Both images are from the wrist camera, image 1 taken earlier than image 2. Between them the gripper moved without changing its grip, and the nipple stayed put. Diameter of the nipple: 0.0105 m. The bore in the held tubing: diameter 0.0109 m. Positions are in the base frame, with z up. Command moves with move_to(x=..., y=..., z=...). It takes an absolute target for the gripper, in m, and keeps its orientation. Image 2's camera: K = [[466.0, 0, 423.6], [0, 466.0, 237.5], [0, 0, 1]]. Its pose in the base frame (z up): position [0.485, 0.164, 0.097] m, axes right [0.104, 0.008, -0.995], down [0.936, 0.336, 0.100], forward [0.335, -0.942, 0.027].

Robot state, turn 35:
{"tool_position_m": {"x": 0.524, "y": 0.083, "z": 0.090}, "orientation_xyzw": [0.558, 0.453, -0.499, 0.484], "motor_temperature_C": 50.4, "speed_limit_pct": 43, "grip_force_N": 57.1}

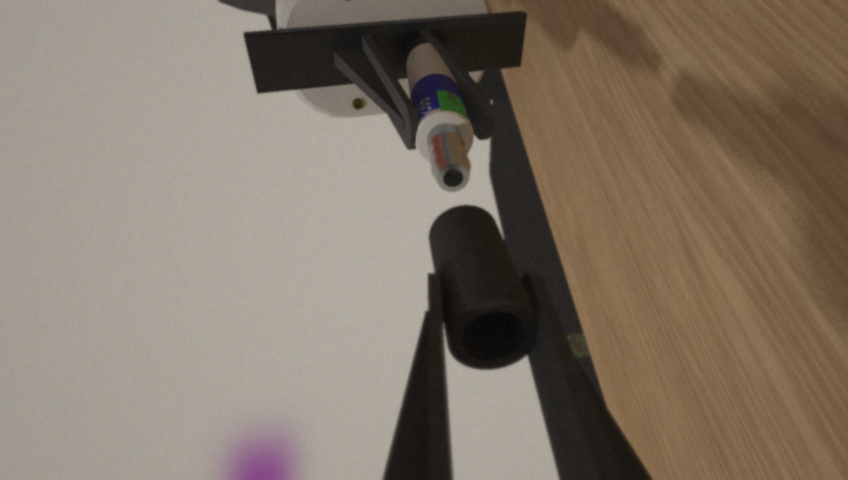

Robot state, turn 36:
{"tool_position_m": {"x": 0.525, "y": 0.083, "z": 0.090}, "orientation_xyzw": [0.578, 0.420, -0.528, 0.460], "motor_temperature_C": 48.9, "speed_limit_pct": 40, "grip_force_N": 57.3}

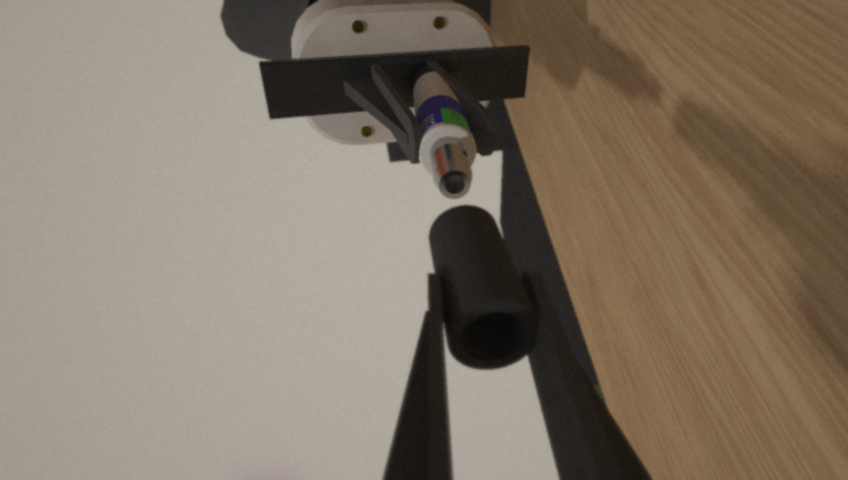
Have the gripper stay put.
move_to(x=0.525, y=0.083, z=0.090)
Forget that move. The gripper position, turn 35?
{"x": 0.524, "y": 0.083, "z": 0.090}
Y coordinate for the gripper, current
0.083 m
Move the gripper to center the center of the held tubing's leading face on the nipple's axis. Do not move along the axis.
move_to(x=0.522, y=0.084, z=0.090)
